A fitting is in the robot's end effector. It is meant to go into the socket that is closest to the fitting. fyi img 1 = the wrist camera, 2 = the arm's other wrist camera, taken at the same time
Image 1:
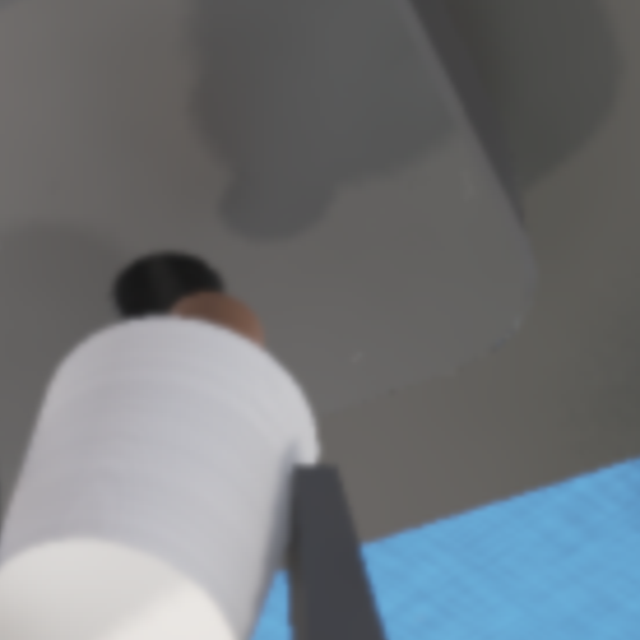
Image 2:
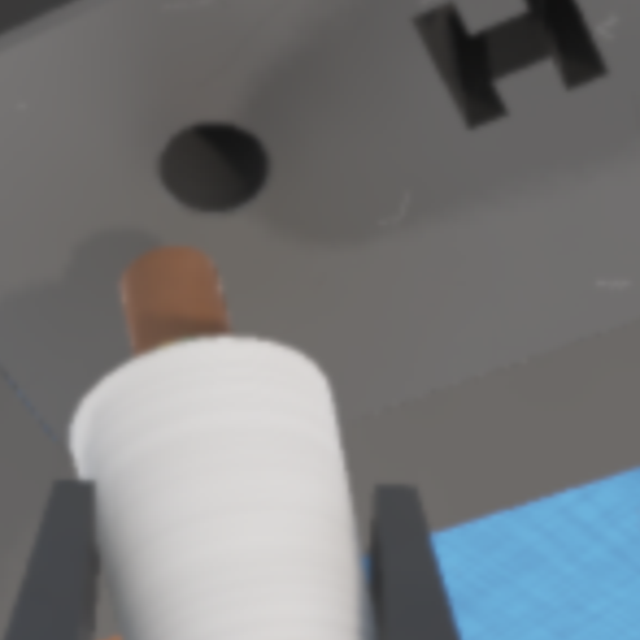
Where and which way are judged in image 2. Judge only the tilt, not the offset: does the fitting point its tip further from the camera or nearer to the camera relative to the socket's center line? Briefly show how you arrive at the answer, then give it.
Tip at (168, 277)
30 mm back along its center line: (231, 559)
If it were straight, that would be at (154, 519)
The difference has a component of 45.6 px further from the camera
At about 9.03 px/mm, that's 45.6 / 9.03 = 5.0 mm
Its rear end leans asin(5.0 / 30) = 10° that way, so its tip points nearer to the camera
Answer: Nearer
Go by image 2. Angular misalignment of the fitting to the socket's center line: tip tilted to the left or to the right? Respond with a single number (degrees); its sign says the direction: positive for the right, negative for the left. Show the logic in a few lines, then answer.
Tip at (168, 277)
30 mm back along its center line: (231, 559)
If it were straight, that would be at (154, 519)
The difference has a component of 79.6 px to the right
At about 13.06 px/mm, that's 79.6 / 13.06 = 6.1 mm
Its rear end leans asin(6.1 / 30) = 12° that way, so its tip points to the left
Answer: -12
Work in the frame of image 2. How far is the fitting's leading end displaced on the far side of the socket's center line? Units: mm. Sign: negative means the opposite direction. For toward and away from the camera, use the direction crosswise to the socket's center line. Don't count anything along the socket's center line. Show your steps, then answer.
Image 2: tip at (168, 277), socket at (213, 170)
Image 1: tip at (214, 334), socket at (169, 297)
Let g be the gap along the axis, d the offset away from image 2's camera, and s the offset to the right in image 2
s ≈ -3.6 mm
In image 2 it looks 9.5 mm out along the axis: 0.57 g + 0.82 d + 0.02 s = 9.5
In image 1 it looks 3.2 mm out along the axis: 0.64 g - 0.77 d - 0.05 s = 3.2
Solving: g = 10.2 mm, d = 4.6 mm
Answer: 4.6
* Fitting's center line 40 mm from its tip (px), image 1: (113, 621)
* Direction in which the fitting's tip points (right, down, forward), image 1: [0.28, -0.49, 0.83]
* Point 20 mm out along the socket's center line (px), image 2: (209, 309)
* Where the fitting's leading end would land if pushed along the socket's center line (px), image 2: (171, 209)
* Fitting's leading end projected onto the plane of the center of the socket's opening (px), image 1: (212, 259)
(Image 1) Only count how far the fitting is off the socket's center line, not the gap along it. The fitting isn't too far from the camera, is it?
No, it isn't.
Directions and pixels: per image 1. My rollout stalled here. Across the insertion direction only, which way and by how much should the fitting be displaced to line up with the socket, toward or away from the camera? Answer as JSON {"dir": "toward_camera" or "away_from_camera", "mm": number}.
{"dir": "away_from_camera", "mm": 4.2}
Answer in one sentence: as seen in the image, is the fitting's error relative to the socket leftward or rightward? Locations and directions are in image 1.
Its error is rightward.
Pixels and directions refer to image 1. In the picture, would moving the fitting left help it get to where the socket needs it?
Yes
